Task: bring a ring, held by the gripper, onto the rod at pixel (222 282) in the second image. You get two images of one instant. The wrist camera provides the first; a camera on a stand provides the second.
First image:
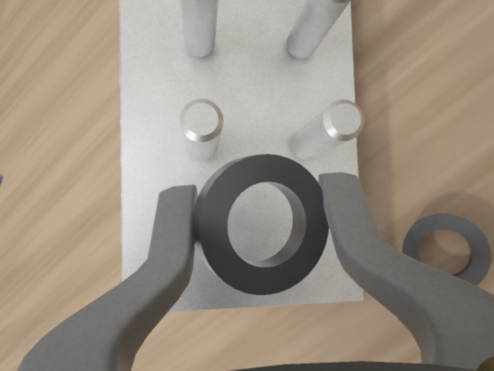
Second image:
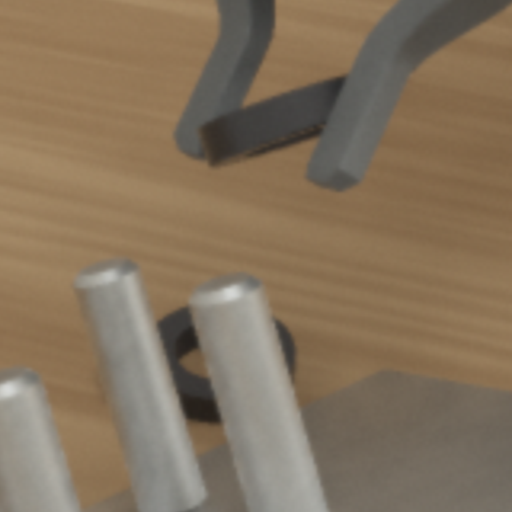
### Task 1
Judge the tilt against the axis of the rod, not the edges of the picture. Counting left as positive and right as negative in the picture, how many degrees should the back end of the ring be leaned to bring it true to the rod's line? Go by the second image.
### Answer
-3°
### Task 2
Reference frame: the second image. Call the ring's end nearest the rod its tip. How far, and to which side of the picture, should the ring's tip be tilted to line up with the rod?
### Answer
3° to the left
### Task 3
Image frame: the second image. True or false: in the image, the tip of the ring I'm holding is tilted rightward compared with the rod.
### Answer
True
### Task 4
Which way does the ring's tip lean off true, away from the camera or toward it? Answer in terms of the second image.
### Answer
Toward
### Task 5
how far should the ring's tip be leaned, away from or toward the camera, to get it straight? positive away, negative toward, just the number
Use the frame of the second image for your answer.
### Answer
+14°
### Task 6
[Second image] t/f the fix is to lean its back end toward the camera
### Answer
true
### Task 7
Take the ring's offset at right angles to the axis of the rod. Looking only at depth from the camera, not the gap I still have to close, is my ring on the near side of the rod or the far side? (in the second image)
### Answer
It's on the far side.
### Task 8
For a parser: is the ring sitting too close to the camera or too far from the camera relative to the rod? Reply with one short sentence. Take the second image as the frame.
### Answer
It is too far from the camera.
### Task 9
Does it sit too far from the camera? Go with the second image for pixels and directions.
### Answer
Yes.
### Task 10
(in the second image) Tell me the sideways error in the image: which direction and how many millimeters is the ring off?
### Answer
Right, 15.0 mm
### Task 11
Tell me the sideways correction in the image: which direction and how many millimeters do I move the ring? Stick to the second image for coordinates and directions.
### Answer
Left, 15.0 mm
